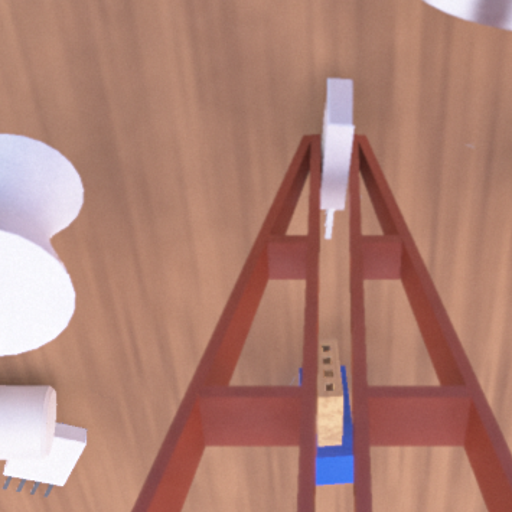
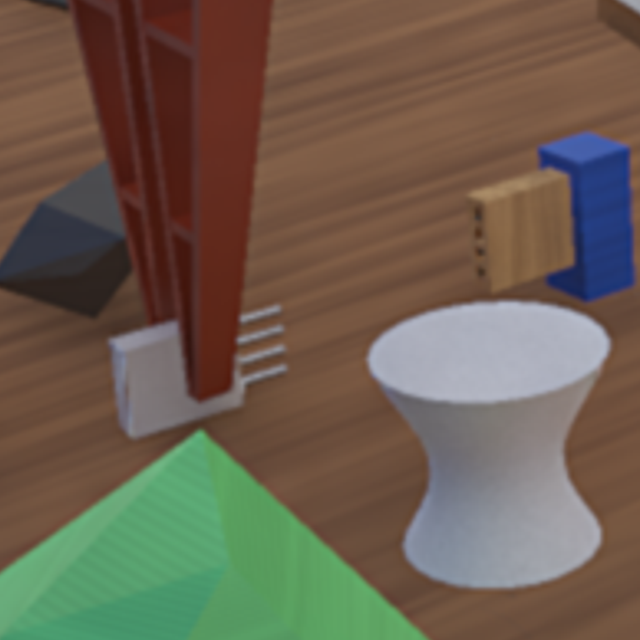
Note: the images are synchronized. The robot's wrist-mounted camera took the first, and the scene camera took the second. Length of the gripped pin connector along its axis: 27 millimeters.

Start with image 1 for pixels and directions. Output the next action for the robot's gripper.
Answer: Tilt the gripped pin connector's tail end 4° left, pivoting on its tip. Twist it 5° counterclockwise, as seen from its tail end. Shift the gripped pin connector 5.1 mm toward the camera. Then guide it straight in.
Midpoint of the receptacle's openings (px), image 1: x=327, y=366
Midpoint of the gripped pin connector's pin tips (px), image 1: x=328, y=218
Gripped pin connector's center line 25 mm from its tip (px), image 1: x=339, y=112
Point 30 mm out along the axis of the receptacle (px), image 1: x=329, y=266
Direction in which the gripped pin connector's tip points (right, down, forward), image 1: [-0.08, 0.80, 0.60]
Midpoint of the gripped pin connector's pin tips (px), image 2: x=283, y=340
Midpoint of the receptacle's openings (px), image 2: x=479, y=243
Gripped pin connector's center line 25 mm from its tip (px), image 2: x=135, y=385
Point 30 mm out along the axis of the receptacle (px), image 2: x=322, y=295
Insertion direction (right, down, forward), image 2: [0.82, -0.30, 0.48]
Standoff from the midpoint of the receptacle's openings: 37.9 mm
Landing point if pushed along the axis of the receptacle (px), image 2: x=481, y=273
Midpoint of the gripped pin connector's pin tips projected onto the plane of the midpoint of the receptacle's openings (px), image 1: x=326, y=348
